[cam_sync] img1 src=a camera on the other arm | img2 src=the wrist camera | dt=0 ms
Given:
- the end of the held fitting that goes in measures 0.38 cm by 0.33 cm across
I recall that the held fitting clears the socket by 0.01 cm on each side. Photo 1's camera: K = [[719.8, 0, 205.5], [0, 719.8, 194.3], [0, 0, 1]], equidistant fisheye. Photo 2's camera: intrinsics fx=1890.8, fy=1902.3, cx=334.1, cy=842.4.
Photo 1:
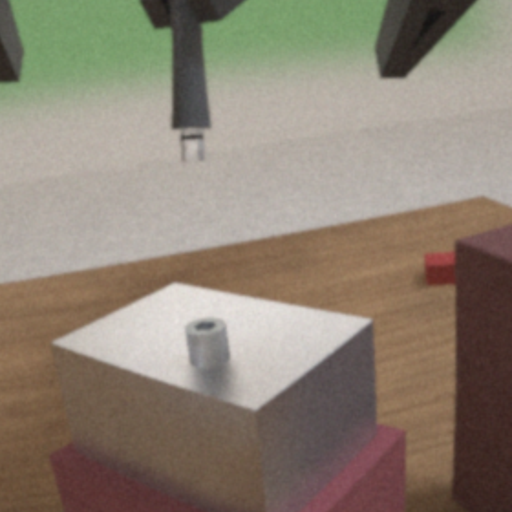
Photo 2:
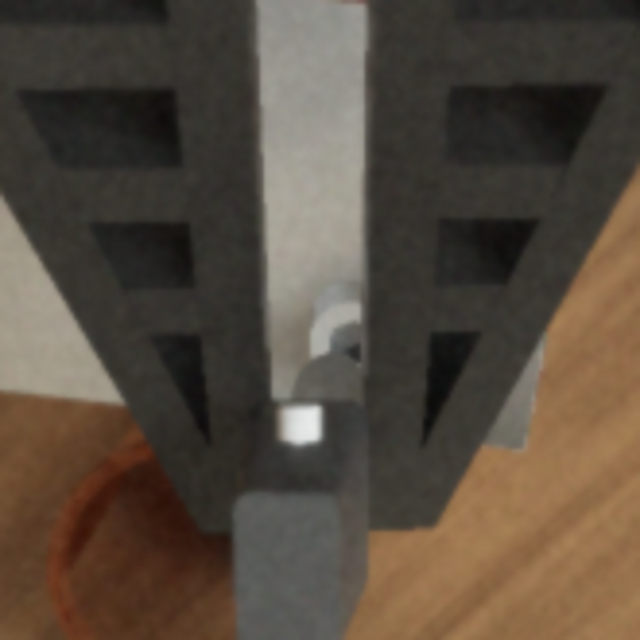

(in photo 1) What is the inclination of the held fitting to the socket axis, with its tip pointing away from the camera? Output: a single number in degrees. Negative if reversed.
-11
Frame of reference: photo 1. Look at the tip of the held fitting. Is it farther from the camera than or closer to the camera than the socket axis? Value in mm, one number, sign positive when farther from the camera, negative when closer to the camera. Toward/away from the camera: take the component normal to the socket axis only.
5
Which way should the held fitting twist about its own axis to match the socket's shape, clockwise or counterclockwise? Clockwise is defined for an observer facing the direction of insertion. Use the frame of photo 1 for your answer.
clockwise
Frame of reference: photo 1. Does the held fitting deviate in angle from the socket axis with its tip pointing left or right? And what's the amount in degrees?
left, 5°
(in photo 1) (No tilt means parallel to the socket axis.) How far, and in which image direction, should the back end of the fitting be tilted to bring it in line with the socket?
5° to the left
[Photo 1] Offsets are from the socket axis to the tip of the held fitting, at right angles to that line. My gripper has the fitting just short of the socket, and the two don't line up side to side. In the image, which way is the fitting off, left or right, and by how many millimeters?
Right, 2 mm
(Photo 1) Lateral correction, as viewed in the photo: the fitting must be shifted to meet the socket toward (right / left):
Left
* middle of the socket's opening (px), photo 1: [205, 325]
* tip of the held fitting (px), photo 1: [193, 160]
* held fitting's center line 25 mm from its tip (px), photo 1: [185, 7]
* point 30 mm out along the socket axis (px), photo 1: [180, 145]
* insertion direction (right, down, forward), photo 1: [0.13, 0.97, 0.22]
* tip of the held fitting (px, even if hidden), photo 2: [336, 400]
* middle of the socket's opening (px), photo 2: [350, 344]
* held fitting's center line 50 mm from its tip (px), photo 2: [293, 555]
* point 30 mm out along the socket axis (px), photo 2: [357, 481]
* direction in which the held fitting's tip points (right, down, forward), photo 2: [0.04, -0.36, 0.93]
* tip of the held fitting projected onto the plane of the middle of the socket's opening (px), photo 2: [333, 288]
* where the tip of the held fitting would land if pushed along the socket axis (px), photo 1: [213, 314]
